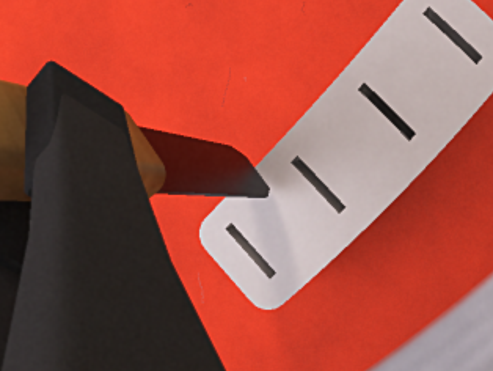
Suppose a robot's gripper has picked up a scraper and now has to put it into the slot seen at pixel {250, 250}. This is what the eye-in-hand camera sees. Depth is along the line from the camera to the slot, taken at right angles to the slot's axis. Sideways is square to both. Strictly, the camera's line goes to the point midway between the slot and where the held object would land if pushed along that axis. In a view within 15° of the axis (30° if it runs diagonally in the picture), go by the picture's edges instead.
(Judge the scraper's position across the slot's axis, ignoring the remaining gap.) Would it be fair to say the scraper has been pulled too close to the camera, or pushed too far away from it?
pulled
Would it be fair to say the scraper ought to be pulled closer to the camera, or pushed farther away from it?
pushed
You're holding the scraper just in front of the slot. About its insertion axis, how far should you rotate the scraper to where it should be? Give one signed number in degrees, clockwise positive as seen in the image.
-4°
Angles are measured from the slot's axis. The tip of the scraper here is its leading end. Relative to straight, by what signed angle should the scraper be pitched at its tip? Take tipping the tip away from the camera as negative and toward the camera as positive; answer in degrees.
-4°
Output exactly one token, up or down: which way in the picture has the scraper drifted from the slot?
up
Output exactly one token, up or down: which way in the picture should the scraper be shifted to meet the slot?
down
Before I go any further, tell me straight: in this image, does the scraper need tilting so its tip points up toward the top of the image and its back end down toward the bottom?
Yes
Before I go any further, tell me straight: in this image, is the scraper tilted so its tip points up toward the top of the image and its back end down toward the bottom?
No
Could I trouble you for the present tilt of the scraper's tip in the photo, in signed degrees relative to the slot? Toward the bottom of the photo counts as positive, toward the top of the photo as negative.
+9°
